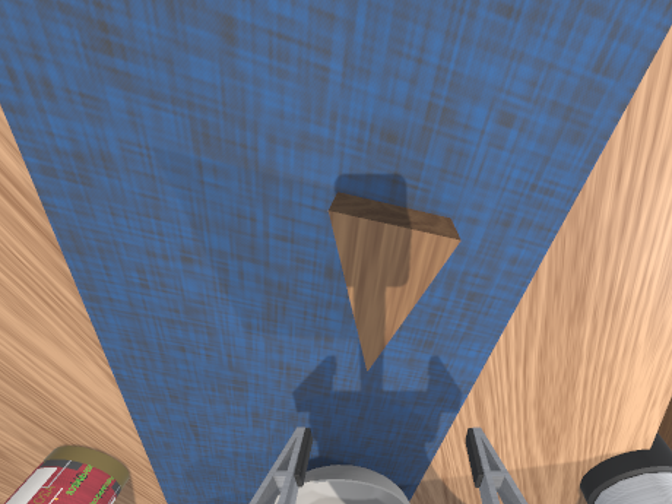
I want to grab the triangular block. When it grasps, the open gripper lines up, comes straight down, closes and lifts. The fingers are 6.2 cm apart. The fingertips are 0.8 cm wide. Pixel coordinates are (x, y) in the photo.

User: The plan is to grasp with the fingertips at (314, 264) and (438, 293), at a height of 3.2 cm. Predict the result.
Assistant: It's held firmly, and lifts cleanly.
